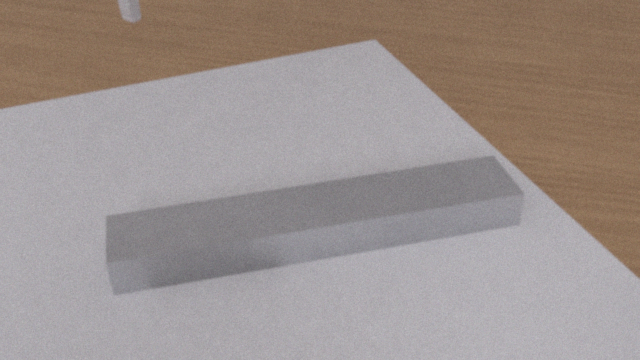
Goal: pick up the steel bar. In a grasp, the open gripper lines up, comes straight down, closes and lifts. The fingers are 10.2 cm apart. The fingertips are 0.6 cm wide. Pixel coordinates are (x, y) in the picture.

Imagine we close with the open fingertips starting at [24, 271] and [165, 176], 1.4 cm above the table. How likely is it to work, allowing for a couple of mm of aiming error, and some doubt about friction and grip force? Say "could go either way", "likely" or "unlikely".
unlikely
